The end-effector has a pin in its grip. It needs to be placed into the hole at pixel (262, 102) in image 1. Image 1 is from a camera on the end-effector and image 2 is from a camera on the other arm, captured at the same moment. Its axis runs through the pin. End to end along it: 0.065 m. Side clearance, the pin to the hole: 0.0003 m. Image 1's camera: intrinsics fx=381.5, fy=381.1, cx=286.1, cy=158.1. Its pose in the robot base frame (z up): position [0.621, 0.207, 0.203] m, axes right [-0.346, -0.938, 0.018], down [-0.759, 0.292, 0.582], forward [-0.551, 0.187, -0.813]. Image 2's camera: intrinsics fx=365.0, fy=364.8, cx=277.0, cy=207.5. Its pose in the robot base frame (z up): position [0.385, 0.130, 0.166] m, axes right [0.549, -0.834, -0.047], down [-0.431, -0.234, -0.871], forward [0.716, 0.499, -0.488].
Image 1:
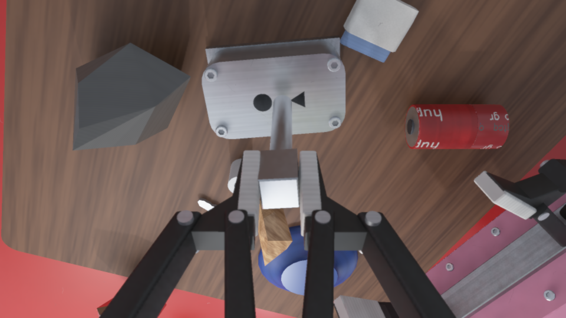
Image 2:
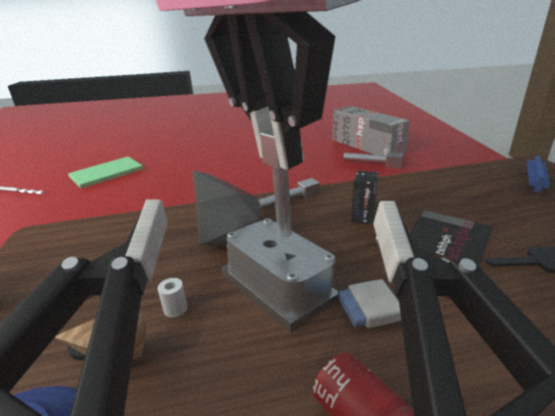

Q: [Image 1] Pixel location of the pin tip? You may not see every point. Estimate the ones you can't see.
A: x=282, y=103
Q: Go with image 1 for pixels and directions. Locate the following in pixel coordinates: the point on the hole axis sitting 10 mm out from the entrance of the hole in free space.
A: x=261, y=110
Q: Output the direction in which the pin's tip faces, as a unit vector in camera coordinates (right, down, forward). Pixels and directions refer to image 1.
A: [0.01, -0.59, 0.81]
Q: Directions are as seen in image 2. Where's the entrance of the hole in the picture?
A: x=270, y=243
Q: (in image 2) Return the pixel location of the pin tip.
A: x=284, y=233
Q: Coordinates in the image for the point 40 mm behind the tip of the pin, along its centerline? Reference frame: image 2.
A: x=280, y=174
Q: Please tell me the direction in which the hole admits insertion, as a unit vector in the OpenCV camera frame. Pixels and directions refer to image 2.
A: [-0.02, 0.90, 0.44]
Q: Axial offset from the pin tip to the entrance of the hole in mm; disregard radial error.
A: 11.0 mm
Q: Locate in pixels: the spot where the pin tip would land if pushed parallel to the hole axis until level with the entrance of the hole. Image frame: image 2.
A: x=284, y=248
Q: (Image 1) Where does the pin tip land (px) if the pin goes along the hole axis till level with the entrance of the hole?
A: x=282, y=95
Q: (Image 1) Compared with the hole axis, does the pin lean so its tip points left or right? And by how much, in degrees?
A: right, 1°
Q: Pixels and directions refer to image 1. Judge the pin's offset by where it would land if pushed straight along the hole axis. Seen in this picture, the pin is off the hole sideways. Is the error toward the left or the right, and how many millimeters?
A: Toward the right, 9.7 mm
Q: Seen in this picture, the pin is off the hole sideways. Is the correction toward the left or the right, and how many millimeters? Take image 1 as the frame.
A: Toward the left, 9.7 mm
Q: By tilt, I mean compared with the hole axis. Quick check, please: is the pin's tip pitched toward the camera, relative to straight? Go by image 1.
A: Yes
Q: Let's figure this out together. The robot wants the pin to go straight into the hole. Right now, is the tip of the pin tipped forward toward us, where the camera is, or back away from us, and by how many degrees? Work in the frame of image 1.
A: Forward toward us, 6 degrees.
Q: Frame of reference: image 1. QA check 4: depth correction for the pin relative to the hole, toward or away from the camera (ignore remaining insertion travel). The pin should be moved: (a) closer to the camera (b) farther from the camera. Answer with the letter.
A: b
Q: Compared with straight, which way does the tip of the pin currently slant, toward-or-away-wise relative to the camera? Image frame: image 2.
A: Away from the camera
